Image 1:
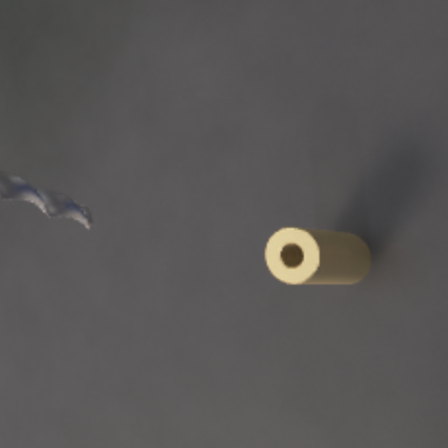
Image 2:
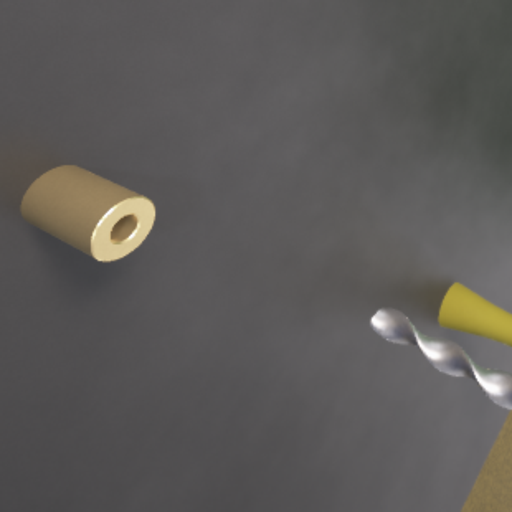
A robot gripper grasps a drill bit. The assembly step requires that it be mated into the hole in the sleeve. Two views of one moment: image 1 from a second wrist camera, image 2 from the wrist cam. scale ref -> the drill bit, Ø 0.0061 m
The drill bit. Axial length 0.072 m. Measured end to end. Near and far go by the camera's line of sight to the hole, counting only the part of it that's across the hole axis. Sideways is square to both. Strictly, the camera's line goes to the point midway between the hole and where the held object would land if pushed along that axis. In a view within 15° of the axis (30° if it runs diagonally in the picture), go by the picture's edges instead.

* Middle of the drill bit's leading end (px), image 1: (86, 217)
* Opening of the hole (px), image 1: (290, 255)
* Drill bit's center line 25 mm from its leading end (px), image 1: (15, 189)
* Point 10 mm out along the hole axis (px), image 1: (272, 254)
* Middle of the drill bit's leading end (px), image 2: (377, 315)
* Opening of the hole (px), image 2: (125, 228)
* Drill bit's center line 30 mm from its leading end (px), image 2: (485, 377)
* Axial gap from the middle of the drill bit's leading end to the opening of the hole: 82.3 mm
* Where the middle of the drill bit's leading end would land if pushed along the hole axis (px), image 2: (154, 212)
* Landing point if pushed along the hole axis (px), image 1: (274, 233)
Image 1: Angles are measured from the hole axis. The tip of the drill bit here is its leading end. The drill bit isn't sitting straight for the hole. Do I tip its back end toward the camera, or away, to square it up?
Away
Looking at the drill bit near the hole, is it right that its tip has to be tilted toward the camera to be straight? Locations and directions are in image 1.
Yes
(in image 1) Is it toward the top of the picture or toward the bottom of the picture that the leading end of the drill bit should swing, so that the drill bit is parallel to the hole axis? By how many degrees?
Up, 10°
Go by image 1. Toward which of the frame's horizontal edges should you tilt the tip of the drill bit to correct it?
Toward the top edge
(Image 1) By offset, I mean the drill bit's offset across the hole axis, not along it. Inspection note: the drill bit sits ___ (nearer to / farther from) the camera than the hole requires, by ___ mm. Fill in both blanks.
Farther from, 5.3 mm
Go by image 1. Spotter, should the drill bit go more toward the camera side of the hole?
Yes
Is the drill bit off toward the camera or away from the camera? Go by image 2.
away from the camera
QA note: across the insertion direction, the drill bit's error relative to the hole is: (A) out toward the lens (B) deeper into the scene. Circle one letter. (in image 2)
B
